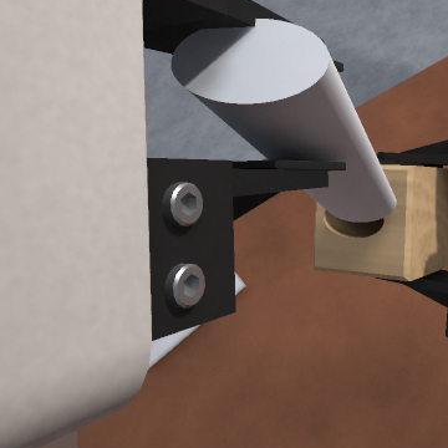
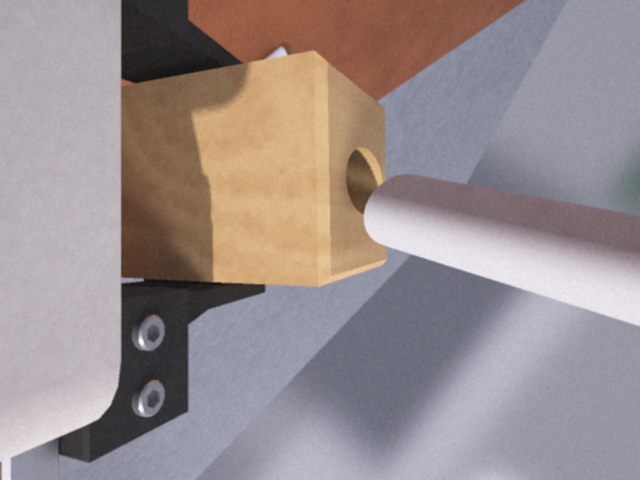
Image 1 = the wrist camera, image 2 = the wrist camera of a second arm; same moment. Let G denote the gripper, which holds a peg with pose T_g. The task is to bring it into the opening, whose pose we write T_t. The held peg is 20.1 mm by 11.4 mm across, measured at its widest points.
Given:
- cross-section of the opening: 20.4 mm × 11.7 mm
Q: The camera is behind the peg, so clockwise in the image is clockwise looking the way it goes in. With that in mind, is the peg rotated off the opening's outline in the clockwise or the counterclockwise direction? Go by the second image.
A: It's rotated off in the counterclockwise direction.

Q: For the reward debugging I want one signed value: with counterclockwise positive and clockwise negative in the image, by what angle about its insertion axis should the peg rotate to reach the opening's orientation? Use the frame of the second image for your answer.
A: -3°

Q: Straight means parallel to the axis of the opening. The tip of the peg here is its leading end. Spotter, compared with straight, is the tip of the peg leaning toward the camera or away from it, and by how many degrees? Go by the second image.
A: Away from the camera, 19°

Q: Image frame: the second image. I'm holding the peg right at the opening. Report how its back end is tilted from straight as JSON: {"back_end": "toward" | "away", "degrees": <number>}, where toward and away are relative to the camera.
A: {"back_end": "toward", "degrees": 19}

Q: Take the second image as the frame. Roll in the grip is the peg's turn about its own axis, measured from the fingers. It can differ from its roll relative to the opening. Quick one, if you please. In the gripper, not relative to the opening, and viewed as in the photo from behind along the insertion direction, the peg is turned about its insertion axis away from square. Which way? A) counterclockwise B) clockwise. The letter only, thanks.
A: B

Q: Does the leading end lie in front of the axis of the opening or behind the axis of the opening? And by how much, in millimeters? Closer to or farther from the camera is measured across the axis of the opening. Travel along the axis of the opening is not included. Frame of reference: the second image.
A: In front, 6.8 mm

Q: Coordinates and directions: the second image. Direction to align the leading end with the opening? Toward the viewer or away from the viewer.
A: Away

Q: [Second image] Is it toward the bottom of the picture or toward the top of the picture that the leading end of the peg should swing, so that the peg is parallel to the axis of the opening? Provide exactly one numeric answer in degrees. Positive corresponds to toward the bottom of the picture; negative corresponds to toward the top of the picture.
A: 13

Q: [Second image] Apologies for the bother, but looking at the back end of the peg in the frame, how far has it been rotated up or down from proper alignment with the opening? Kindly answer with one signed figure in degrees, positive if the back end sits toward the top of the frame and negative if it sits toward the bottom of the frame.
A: -13°

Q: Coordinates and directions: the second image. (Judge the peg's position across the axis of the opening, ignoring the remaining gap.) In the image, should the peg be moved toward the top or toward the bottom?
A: Top
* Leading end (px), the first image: (360, 201)
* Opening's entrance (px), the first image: (353, 218)
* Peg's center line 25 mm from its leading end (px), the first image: (343, 180)
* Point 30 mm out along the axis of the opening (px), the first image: (293, 224)
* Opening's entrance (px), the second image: (366, 181)
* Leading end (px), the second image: (403, 210)
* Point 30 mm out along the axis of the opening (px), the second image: (559, 171)
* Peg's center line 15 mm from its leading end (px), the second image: (498, 233)
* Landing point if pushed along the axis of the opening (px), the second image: (354, 211)
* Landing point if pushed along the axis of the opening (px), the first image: (373, 201)
